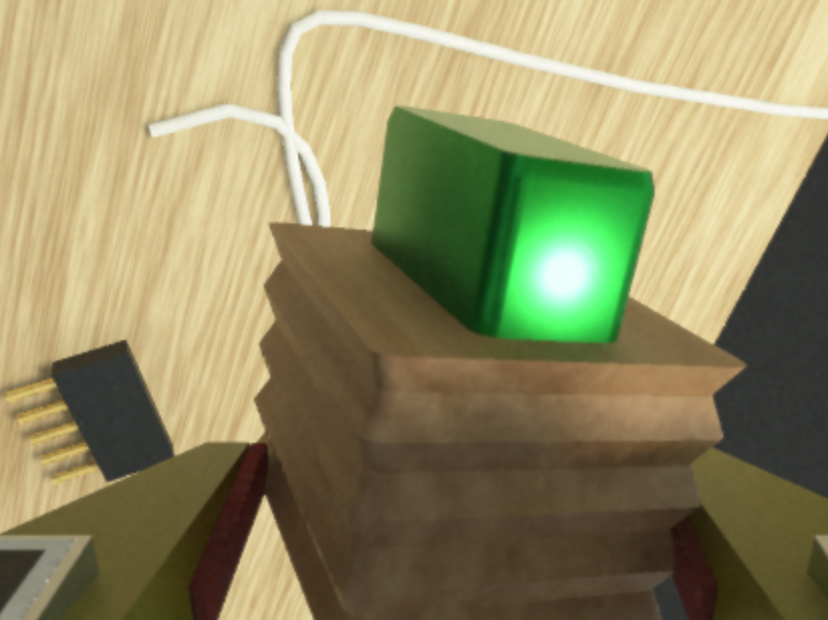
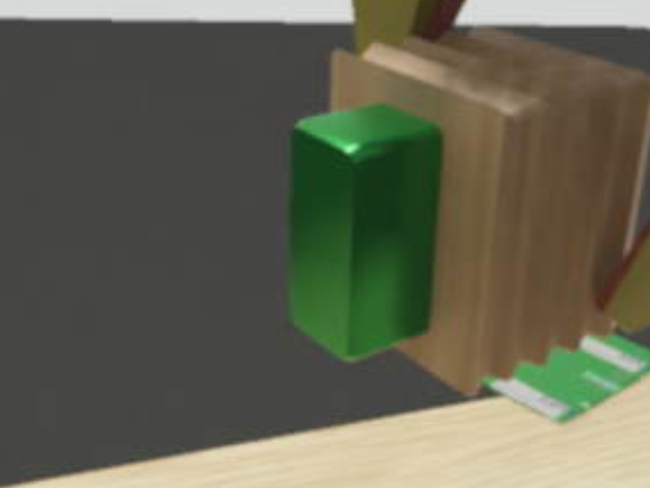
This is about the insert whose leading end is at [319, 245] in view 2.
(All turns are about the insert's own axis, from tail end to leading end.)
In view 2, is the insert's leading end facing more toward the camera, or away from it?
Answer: Toward
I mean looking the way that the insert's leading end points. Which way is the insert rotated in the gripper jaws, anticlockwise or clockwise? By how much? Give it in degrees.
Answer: Clockwise, 22°
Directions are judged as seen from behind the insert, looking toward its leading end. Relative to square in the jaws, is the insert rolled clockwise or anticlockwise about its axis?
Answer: Clockwise
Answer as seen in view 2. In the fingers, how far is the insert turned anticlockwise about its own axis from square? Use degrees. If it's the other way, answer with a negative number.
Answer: 22
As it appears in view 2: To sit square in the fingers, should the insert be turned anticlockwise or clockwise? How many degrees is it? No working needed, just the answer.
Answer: Clockwise, 22°
